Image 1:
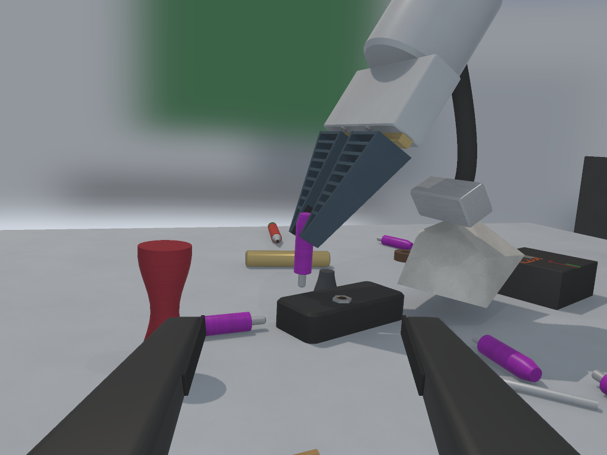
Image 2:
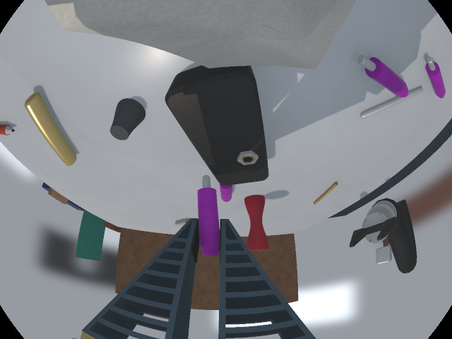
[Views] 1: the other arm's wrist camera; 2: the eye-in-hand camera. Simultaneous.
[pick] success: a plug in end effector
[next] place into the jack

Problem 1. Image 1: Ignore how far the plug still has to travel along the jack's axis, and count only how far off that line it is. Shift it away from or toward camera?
Toward

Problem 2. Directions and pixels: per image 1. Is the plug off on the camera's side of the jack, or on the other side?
the other side

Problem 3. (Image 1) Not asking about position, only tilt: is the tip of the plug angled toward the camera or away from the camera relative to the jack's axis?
away

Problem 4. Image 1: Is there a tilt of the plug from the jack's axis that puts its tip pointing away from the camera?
yes

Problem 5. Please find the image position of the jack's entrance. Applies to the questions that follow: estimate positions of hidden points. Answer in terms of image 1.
(342, 298)

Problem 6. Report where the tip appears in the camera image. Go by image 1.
(301, 286)

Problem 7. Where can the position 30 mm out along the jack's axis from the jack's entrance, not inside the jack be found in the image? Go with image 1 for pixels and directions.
(345, 254)

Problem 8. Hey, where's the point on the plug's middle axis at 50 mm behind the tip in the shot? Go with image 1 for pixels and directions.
(305, 217)

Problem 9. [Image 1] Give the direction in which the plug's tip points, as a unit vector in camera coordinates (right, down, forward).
[-0.06, 0.96, 0.27]

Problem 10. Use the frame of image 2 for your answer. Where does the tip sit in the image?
(206, 176)

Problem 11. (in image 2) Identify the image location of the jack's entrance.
(247, 159)

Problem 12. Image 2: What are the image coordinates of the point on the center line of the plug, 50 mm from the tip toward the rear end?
(211, 251)

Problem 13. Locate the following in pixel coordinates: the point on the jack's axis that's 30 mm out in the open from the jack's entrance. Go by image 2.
(251, 207)

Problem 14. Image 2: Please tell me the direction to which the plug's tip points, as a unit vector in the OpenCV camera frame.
[-0.10, -0.86, 0.49]

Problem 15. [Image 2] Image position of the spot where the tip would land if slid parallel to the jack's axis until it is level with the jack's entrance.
(206, 174)

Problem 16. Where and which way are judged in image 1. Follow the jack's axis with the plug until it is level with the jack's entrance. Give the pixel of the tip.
(301, 288)
